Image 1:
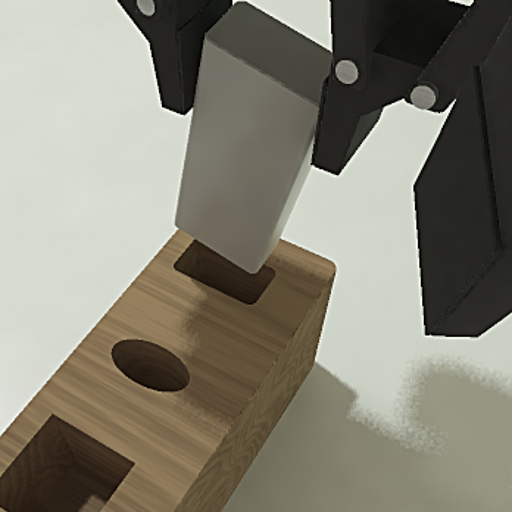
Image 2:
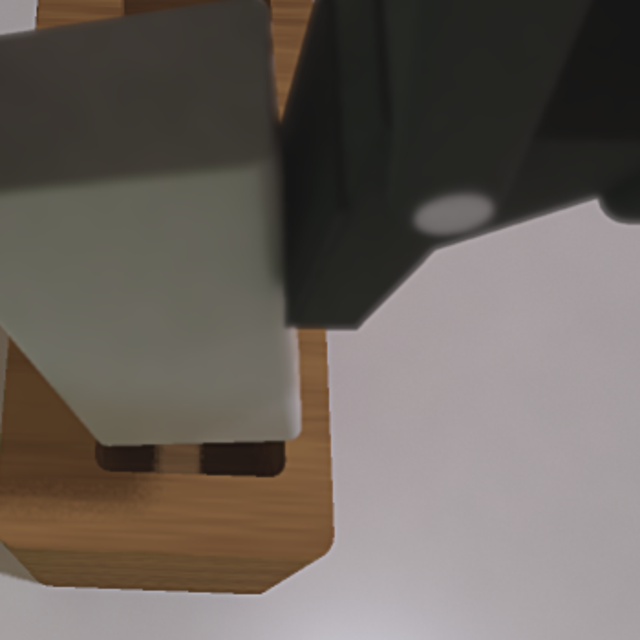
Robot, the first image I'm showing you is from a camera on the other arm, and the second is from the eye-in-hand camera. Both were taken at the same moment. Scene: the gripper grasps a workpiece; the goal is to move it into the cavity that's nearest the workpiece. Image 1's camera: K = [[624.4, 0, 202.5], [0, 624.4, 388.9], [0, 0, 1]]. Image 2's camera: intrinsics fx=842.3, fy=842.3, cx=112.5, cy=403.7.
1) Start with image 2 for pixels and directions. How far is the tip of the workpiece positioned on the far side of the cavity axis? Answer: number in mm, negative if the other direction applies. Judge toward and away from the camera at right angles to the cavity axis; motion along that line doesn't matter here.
0
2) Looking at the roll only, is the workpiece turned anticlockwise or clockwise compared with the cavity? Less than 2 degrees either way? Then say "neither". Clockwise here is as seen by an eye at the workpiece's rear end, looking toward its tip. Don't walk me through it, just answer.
neither
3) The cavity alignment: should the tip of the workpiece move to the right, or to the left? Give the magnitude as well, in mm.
0 mm
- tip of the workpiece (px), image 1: [225, 233]
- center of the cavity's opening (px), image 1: [224, 269]
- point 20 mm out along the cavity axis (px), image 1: [224, 227]
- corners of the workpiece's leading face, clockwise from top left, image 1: [199, 191], [279, 241], [254, 276], [171, 224]
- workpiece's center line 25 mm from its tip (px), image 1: [241, 180]
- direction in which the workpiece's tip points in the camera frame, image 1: [-0.14, 0.36, 0.92]
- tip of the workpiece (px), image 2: [196, 393]
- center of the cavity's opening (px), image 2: [190, 424]
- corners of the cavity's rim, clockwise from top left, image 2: [99, 372], [283, 378], [286, 477], [94, 470]
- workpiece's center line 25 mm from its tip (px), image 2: [167, 323]
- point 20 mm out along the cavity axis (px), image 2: [200, 386]
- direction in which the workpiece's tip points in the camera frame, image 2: [0.23, 0.34, 0.91]
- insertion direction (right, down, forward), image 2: [0.02, 0.31, 0.95]
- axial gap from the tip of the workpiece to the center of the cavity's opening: 18 mm
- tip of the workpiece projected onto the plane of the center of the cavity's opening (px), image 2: [188, 425]
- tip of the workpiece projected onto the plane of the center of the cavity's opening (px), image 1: [225, 269]
